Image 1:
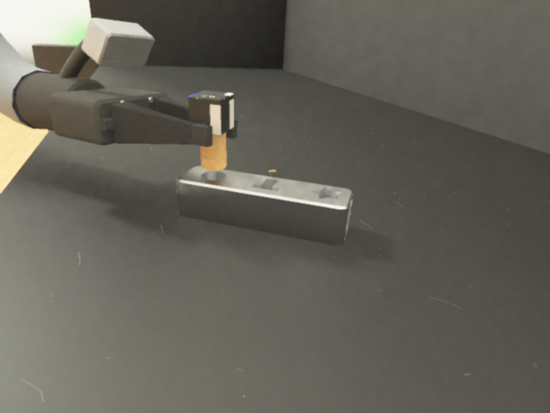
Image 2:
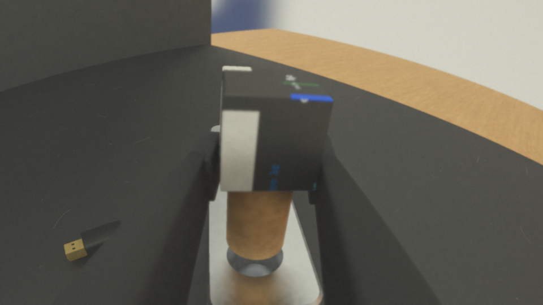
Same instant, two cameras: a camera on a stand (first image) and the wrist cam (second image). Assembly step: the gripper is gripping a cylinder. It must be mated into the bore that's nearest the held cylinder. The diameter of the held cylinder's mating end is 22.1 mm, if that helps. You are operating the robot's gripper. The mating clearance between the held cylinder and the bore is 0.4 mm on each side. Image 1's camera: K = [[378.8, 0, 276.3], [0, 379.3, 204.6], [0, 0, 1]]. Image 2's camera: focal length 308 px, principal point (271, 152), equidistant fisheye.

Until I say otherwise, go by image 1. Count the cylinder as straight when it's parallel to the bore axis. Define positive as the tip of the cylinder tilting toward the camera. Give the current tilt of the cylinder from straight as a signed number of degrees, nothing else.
-3
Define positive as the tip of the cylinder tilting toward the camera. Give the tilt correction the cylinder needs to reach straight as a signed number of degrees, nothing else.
3
